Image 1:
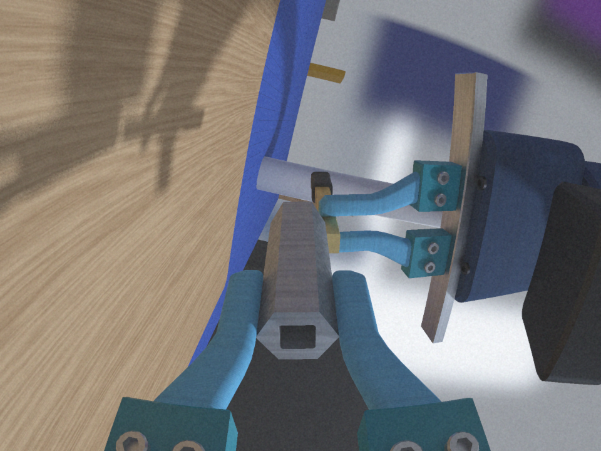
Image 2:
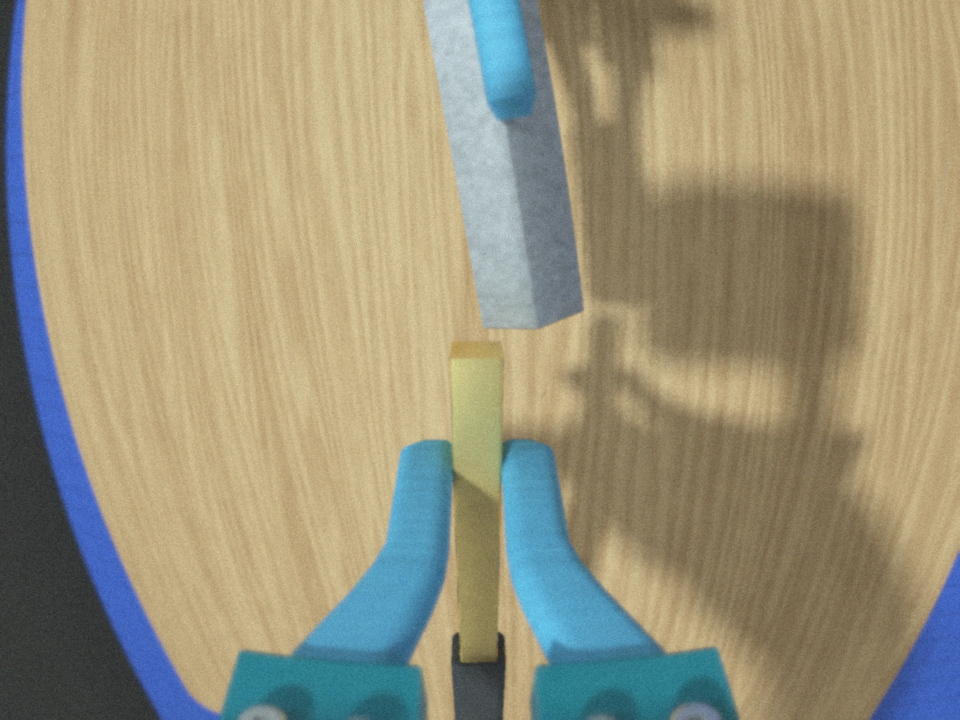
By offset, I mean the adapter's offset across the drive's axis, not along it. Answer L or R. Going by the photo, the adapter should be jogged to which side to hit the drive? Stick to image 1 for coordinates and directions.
R
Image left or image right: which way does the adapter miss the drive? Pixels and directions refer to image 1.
Image left
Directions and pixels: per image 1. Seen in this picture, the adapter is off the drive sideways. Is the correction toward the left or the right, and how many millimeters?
Toward the right, 9 mm
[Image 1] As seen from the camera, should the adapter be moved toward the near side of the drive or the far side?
far
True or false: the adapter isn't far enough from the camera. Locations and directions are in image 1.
True
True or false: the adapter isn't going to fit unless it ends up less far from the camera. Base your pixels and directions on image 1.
False
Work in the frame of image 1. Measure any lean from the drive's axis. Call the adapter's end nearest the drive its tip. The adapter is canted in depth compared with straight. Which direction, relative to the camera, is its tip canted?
Toward the camera
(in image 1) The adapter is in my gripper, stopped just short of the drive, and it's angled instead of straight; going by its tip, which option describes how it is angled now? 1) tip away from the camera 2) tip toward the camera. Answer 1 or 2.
2
